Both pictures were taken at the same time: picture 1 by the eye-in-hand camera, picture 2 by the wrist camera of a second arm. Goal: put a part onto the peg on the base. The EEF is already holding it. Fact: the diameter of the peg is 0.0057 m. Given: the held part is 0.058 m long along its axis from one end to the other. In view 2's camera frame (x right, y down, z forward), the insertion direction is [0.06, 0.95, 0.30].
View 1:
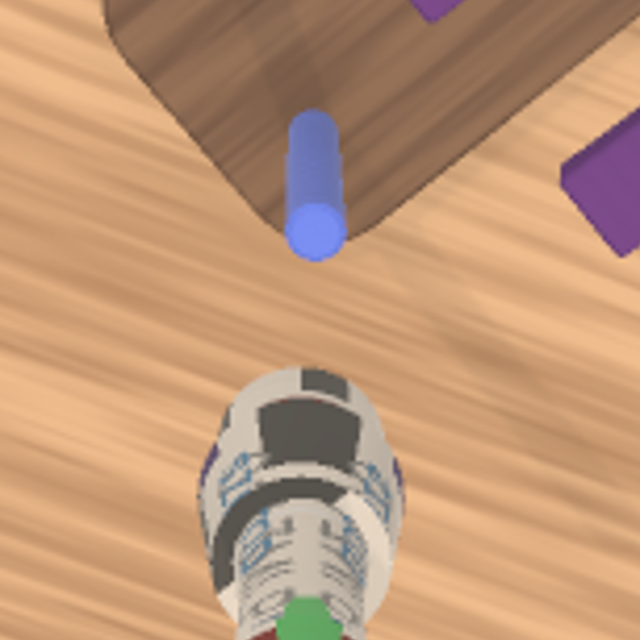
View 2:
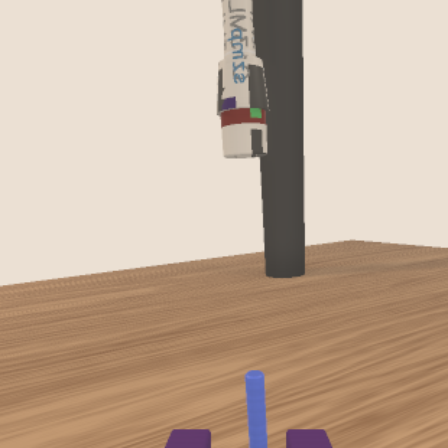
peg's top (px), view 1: (315, 233)
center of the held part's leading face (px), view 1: (301, 445)
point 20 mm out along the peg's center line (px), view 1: (317, 290)
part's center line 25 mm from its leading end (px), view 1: (301, 593)
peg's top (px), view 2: (254, 373)
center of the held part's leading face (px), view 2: (245, 156)
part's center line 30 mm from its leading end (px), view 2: (237, 16)
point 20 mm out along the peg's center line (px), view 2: (250, 307)
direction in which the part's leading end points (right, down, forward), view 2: [0.06, 0.95, 0.30]
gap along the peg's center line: 59.5 mm
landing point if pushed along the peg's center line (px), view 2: (257, 371)
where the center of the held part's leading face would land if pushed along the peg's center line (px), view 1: (301, 233)

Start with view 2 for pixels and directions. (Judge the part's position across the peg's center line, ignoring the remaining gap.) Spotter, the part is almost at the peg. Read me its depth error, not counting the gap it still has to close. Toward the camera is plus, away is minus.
-1.0 mm

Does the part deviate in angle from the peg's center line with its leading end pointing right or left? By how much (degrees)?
0°

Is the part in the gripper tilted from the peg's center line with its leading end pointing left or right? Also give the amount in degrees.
0°

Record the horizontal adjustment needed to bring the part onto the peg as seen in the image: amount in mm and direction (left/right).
0.9 mm left
